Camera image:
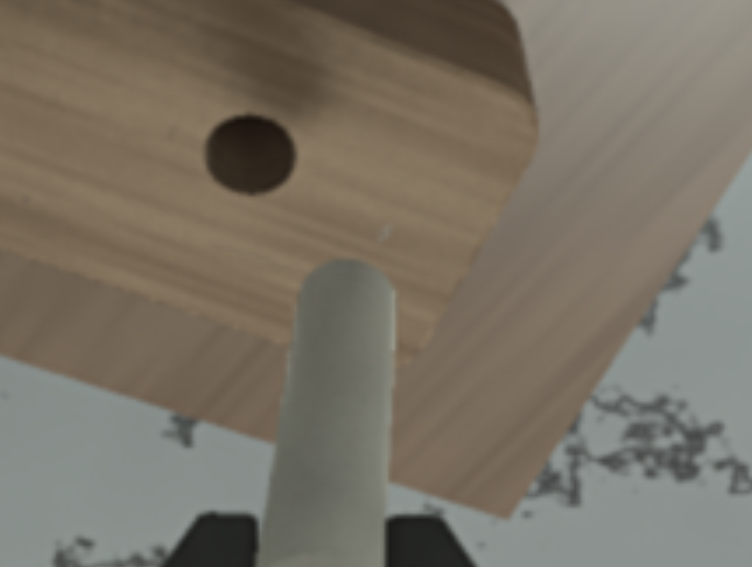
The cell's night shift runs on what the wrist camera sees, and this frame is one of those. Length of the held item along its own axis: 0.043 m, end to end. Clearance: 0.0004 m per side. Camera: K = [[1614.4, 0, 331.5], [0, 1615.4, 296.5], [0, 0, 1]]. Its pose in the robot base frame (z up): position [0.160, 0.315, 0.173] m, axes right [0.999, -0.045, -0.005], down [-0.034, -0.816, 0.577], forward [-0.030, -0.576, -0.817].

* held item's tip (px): (347, 297)
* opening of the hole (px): (250, 155)
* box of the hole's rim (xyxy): [203, 114, 296, 195]
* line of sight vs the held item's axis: 29.5°
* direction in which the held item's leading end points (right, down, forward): [0.06, -0.49, 0.87]
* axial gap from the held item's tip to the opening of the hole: 25.3 mm
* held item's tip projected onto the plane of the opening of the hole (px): (346, 156)
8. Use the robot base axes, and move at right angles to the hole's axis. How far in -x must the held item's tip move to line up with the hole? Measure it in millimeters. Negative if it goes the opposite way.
10.0
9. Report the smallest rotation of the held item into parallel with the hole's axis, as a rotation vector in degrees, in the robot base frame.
[6, 3, 0]
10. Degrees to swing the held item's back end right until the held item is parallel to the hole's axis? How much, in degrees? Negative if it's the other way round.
3.3
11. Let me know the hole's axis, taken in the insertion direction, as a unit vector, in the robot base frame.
[0.00, 0.00, -1.00]
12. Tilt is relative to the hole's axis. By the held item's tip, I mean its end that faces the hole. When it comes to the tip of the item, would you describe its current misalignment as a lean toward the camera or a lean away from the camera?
Away
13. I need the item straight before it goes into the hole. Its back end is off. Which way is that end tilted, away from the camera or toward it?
Toward the camera.
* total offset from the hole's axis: 10.0 mm
